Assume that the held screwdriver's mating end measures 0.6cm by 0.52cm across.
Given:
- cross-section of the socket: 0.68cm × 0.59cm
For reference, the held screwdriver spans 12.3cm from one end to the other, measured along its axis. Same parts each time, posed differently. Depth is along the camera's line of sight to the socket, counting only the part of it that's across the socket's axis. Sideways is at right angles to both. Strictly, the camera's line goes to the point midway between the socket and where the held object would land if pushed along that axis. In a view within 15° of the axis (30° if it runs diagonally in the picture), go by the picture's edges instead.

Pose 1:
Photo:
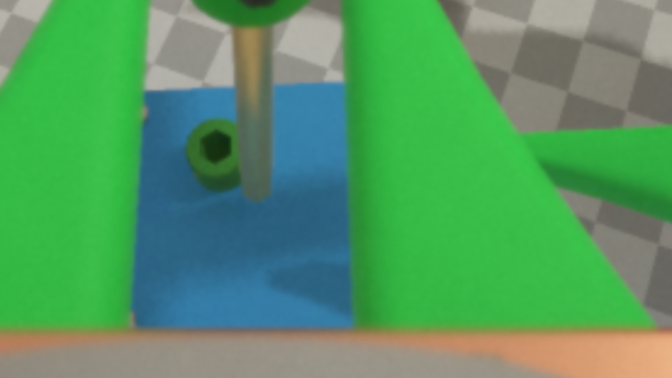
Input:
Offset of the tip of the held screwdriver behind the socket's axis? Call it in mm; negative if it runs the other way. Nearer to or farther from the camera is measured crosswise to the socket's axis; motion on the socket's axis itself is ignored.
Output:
-10.3
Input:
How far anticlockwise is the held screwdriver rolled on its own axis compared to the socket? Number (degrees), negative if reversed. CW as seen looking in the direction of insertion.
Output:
0
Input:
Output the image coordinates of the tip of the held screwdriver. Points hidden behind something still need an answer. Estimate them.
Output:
(256, 187)
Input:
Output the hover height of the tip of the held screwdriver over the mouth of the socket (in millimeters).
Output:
0.4

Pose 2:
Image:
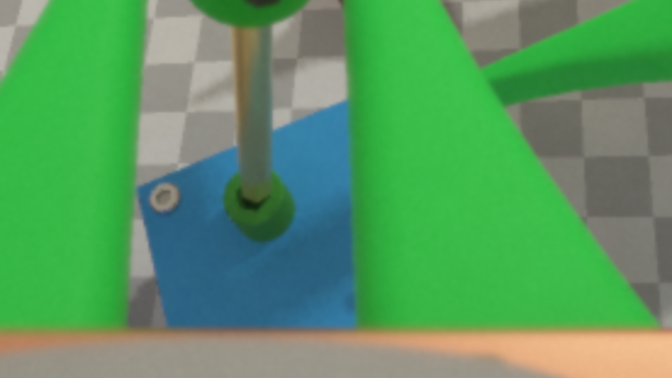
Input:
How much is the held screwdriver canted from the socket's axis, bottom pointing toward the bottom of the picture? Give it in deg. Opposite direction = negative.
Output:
-4
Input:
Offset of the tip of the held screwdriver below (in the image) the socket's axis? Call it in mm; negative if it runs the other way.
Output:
-0.4
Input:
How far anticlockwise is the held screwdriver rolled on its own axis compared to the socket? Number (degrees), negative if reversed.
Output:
-12
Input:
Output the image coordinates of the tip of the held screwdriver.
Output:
(255, 187)
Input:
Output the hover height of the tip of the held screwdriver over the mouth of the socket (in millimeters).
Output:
1.7
